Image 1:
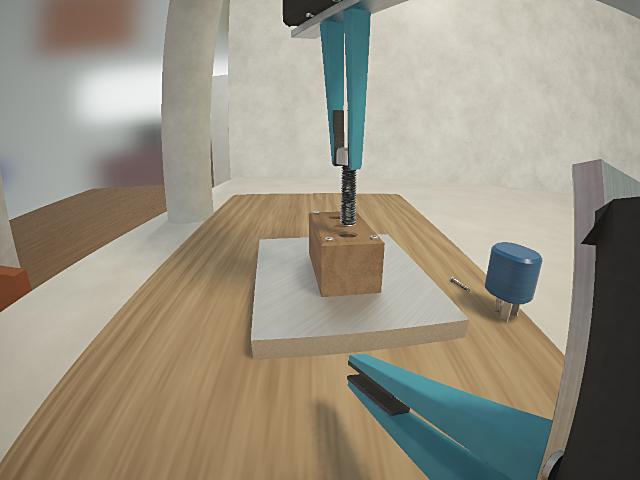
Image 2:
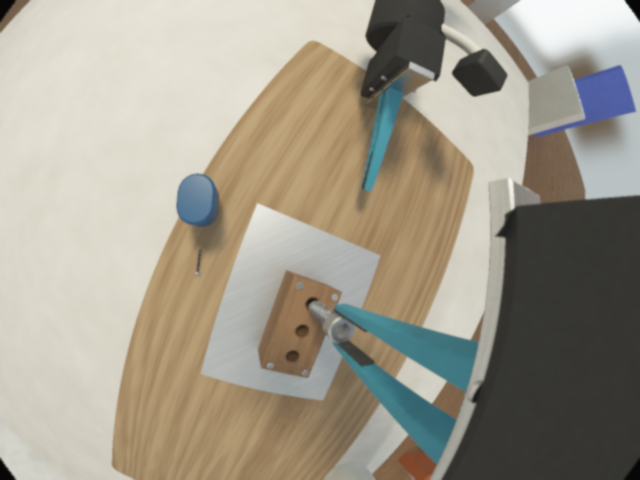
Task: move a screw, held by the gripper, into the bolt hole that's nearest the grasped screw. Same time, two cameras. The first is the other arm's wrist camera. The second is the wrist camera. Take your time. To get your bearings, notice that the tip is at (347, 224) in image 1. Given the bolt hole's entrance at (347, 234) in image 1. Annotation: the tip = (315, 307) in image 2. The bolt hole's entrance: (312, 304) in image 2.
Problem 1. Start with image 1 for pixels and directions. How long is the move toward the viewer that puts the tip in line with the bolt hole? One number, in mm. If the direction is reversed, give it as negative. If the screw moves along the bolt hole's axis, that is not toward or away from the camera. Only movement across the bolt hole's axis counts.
-0.1
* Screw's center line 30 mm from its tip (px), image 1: (348, 178)
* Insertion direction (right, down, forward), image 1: [-0.01, 0.94, 0.35]
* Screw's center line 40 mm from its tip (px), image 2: (336, 325)
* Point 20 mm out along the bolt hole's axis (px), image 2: (321, 312)
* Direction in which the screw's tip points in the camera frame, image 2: [-0.31, 0.00, 0.95]
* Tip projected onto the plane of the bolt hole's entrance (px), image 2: (313, 304)
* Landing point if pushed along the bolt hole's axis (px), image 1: (347, 234)
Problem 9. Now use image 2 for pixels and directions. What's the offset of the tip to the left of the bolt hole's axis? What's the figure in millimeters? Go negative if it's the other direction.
-0.1
